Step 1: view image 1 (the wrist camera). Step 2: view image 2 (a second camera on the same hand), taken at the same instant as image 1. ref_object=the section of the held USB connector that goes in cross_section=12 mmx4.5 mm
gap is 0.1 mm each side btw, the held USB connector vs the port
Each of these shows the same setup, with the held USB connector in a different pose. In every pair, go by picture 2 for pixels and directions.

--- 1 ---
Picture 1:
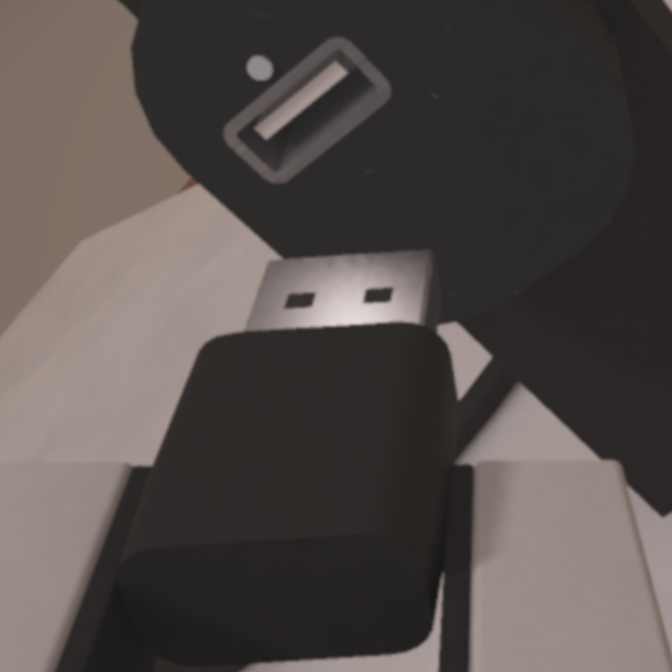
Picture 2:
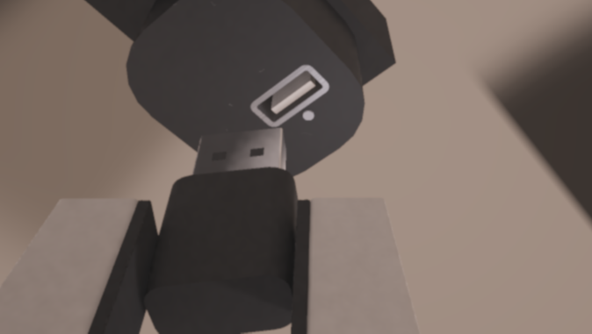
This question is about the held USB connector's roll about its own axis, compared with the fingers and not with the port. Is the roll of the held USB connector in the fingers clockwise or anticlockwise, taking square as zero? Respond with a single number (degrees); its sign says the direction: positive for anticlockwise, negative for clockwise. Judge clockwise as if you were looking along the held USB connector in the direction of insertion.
6
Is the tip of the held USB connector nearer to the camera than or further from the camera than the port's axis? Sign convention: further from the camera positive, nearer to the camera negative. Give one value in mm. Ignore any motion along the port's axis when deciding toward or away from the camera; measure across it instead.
-3.4
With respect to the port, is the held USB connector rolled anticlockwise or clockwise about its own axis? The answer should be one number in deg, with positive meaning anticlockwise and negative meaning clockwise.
-34
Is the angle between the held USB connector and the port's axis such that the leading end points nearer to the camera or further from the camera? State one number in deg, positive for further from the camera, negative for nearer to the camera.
1
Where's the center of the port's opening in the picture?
(289, 96)
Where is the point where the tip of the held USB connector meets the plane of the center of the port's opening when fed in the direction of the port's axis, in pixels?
(254, 76)

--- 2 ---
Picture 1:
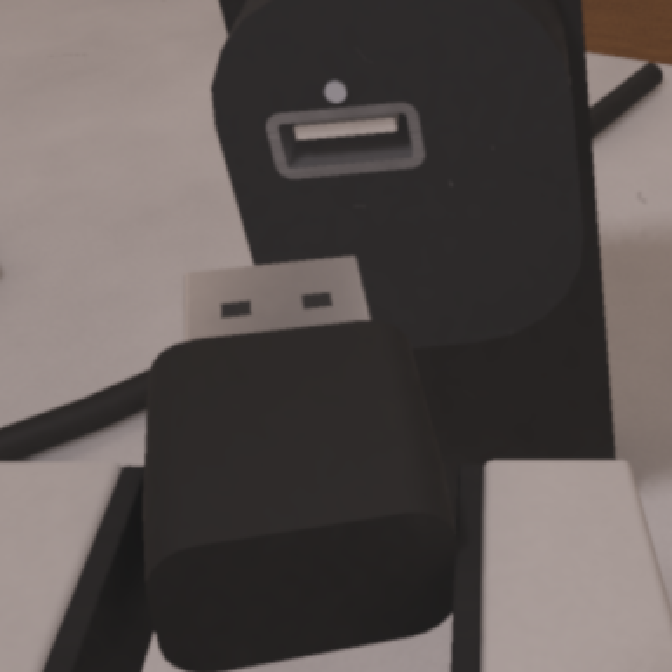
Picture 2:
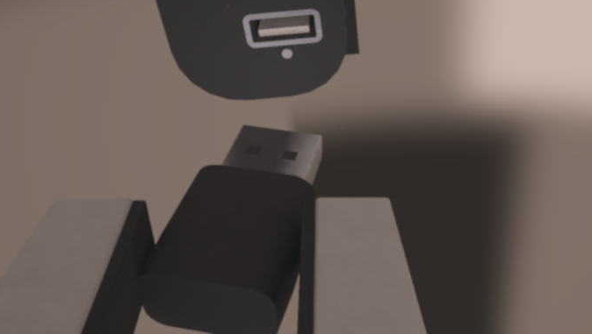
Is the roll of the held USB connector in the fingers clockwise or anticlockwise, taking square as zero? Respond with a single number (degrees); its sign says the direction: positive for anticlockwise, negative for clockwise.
0
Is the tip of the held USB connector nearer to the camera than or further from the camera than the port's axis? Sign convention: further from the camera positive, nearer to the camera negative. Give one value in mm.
3.3
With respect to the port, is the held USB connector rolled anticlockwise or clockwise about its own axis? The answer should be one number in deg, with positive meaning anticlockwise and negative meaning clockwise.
-7
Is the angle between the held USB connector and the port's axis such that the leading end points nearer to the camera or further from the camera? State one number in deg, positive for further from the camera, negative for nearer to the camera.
-3
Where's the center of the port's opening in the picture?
(283, 28)
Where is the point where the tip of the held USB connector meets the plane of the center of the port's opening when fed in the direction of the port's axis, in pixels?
(291, 45)

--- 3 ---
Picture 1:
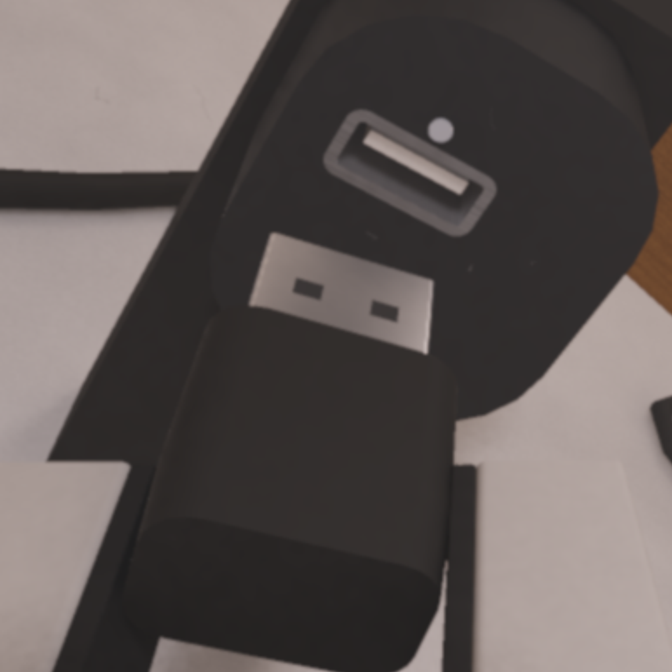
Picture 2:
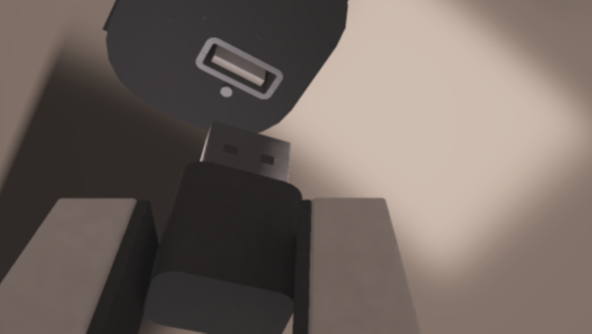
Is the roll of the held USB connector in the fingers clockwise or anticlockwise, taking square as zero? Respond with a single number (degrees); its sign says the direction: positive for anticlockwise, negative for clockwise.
-20
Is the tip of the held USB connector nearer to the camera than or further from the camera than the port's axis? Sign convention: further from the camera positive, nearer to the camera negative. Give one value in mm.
0.8
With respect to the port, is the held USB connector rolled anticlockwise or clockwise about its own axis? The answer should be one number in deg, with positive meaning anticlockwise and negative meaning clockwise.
11
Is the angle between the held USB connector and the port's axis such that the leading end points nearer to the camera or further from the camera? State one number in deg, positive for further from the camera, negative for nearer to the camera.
0
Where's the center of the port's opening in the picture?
(239, 69)
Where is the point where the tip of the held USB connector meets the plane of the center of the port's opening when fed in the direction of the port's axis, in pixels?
(260, 77)

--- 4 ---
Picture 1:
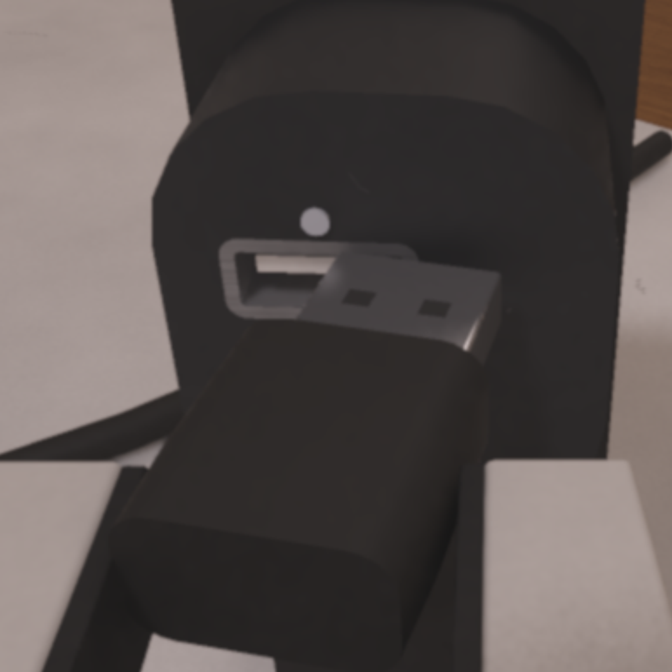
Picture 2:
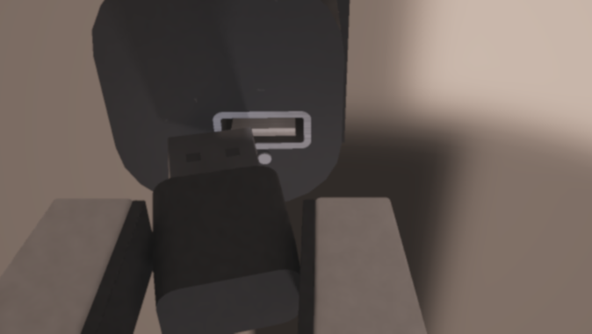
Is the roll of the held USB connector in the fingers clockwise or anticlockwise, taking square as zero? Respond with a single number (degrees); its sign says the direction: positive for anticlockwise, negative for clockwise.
0
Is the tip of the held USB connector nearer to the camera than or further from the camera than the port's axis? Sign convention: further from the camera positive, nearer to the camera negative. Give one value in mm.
2.3
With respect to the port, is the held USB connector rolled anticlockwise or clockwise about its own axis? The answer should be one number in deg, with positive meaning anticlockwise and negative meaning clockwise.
0
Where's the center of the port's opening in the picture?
(263, 130)
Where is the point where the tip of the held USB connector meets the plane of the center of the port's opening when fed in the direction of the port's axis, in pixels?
(212, 136)
